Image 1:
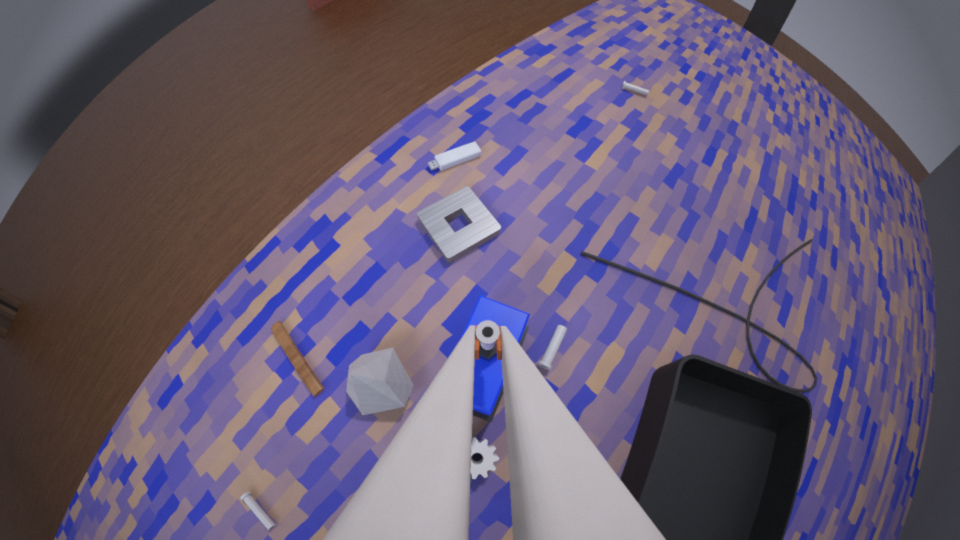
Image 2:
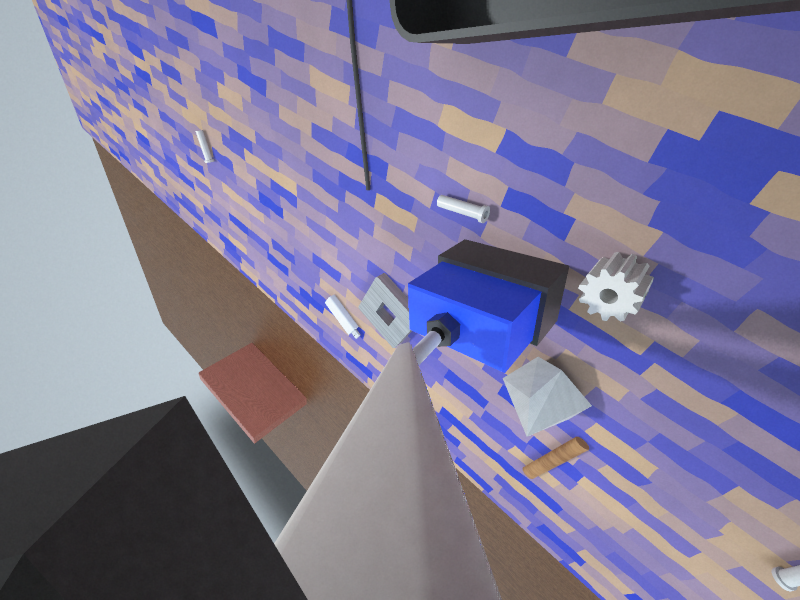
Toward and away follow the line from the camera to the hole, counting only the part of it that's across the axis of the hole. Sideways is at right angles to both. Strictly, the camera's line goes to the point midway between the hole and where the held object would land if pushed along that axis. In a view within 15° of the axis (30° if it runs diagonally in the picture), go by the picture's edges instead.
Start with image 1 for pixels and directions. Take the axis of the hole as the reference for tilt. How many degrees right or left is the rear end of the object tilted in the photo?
2° left.
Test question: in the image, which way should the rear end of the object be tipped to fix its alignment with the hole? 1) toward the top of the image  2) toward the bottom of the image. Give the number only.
1
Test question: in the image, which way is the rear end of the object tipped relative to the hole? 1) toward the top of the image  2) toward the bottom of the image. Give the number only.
2
